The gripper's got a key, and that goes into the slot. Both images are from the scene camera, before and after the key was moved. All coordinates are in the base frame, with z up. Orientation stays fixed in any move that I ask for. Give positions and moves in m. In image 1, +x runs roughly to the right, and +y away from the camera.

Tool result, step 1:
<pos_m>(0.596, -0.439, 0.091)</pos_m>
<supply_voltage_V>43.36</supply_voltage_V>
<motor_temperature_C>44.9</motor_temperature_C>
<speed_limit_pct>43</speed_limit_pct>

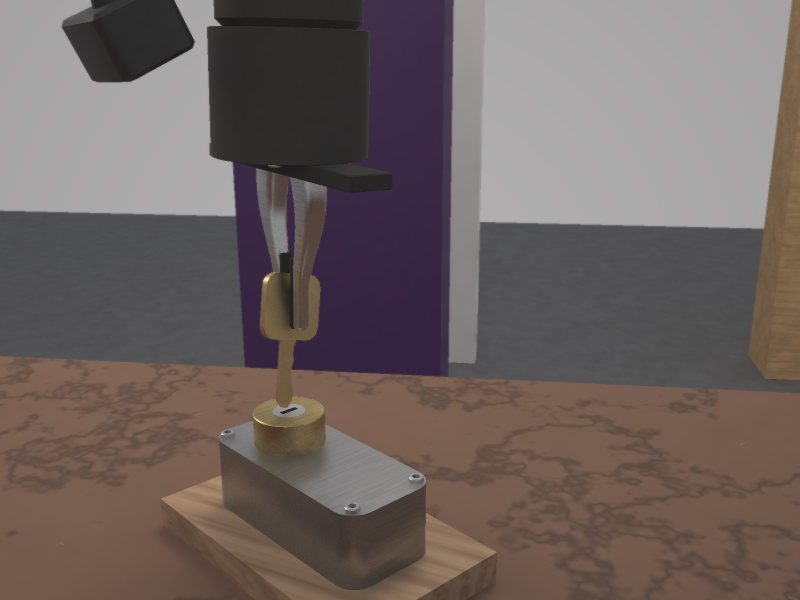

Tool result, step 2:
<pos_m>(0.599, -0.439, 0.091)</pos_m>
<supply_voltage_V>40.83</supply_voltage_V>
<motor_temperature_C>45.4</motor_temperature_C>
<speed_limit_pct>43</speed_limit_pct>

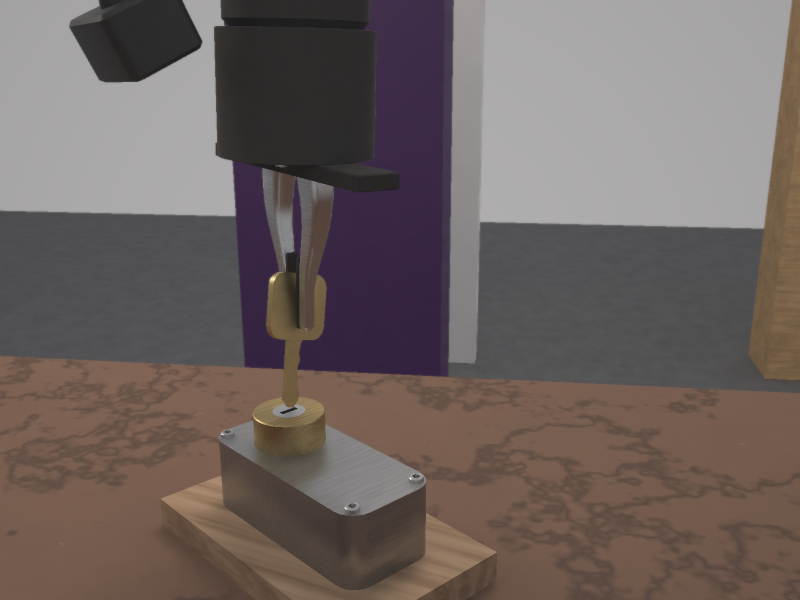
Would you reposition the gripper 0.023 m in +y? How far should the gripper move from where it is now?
(0.000, 0.023, 0.000)
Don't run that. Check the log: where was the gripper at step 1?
(0.596, -0.439, 0.091)
